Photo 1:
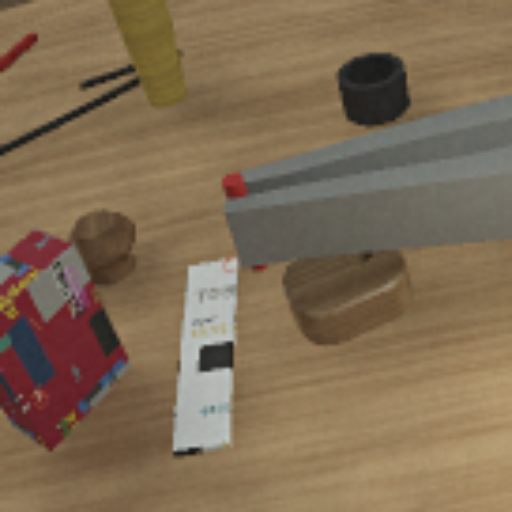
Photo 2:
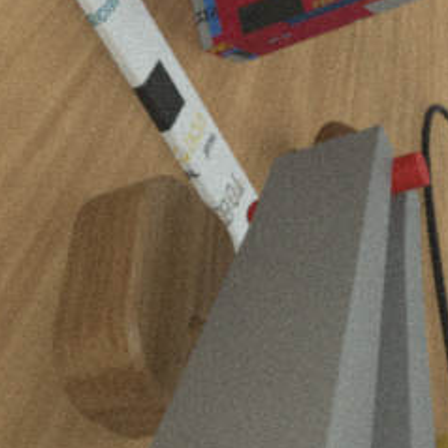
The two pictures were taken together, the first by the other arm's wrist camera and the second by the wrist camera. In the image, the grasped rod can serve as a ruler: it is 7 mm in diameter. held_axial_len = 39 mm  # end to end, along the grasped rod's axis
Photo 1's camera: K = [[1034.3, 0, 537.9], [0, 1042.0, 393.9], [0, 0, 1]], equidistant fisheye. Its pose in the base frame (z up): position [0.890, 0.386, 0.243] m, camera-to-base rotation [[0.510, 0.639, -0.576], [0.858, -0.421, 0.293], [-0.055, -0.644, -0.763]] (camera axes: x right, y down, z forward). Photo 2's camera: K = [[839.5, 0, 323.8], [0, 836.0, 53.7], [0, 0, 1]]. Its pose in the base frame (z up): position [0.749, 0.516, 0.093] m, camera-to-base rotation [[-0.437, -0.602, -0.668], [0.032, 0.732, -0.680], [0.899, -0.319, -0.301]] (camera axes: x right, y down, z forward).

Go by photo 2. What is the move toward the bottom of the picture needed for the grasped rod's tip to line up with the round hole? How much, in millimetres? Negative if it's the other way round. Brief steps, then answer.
Tip at (248, 219), round hole at (202, 339)
Gap along the axis ≈ 0.2 mm
Pushed straight in, it lands at (247, 219)
Its miss has a component of 102.7 px toward the top of the picture
Scale that way ≈ 5.41 px/mm
Offset = 102.7 / 5.41 = 19.0 mm
Answer: 19.0

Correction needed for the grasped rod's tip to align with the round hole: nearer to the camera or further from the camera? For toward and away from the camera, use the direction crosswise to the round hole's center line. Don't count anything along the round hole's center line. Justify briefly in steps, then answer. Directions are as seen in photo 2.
Photo 2: tip at (248, 219), round hole at (202, 339)
Photo 1: tip at (260, 269), round hole at (358, 255)
Let g be the gap along the axis, d the offset away from photo 2's camera, and s the offset downward in photo 2
s ≈ -19.0 mm
In photo 2 it looks 13.7 mm out along the axis: 0.86 g + 0.51 d + 0.04 s = 13.7
In photo 1 it looks -33.6 mm across the axis (right is positive): -0.73 d + 0.68 s = -33.6
Solving: g = 0.0 mm, d = 28.3 mm
Answer: Nearer
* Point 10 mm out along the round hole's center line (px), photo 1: (353, 232)
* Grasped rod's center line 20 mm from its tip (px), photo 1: (246, 224)
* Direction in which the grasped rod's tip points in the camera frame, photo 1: [0.06, 0.64, 0.76]
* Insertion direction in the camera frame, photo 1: [0.06, 0.64, 0.76]
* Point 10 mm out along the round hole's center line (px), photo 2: (253, 326)
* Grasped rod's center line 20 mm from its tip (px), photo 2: (335, 193)
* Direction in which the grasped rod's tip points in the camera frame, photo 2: [-0.90, 0.32, 0.30]
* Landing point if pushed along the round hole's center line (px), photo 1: (260, 269)

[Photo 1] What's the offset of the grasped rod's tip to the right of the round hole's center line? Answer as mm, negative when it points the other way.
-33.2

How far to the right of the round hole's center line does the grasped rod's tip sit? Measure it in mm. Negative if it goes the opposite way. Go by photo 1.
-33.2
